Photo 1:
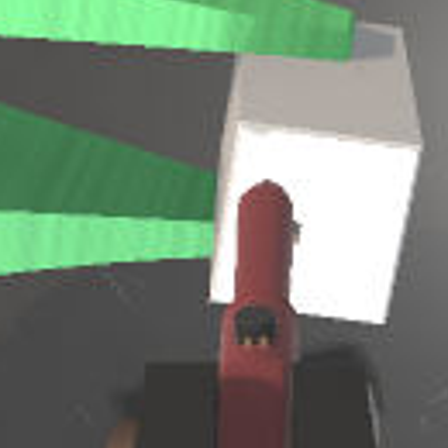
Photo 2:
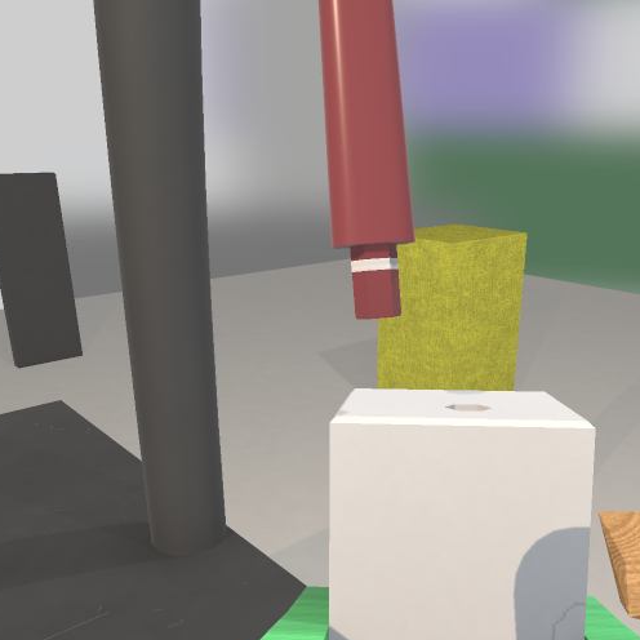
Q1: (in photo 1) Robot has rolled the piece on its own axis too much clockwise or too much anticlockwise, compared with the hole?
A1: anticlockwise

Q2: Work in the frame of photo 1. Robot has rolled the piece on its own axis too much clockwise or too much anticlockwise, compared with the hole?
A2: anticlockwise

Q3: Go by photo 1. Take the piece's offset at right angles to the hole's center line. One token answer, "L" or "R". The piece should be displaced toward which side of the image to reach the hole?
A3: R

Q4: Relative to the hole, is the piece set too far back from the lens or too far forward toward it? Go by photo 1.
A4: Too far forward toward the lens, 8.4 mm.

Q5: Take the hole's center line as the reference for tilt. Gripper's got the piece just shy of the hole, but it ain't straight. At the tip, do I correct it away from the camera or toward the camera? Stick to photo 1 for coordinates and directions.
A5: Toward

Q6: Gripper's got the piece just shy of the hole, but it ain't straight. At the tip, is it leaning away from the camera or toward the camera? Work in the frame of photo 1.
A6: Away

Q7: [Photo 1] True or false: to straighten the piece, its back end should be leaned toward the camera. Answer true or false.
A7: false
